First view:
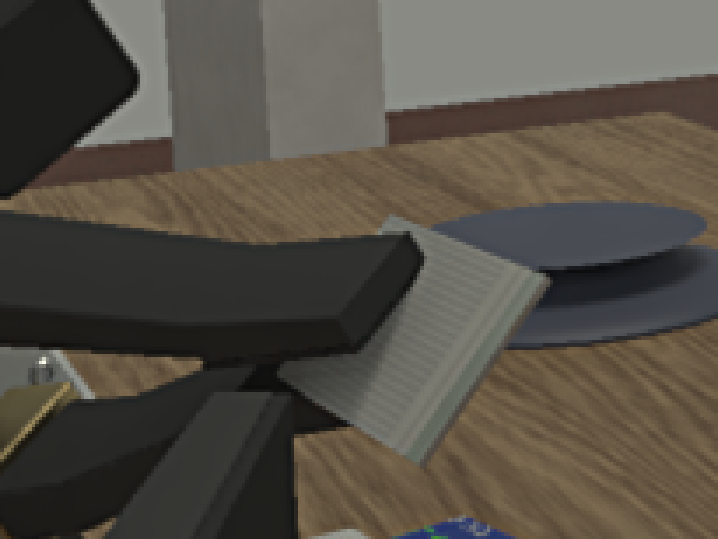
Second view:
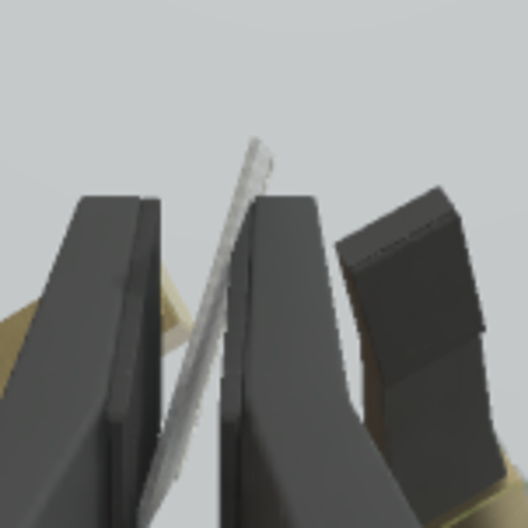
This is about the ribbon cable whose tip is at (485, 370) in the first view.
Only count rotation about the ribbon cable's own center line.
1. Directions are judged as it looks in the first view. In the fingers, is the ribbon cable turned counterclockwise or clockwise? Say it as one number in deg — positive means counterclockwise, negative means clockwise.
17
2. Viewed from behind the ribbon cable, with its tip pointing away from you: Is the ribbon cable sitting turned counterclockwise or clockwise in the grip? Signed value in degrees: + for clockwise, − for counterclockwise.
17
